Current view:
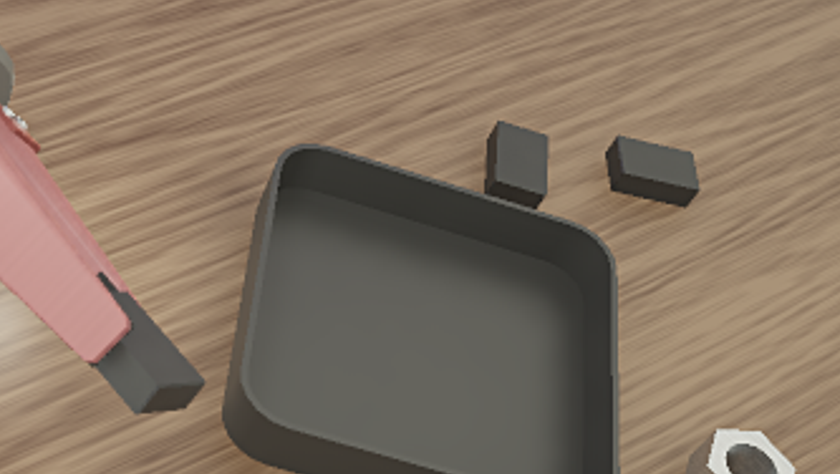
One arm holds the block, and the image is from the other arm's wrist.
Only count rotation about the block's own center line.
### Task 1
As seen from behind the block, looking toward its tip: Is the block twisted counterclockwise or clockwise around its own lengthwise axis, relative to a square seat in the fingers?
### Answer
Clockwise
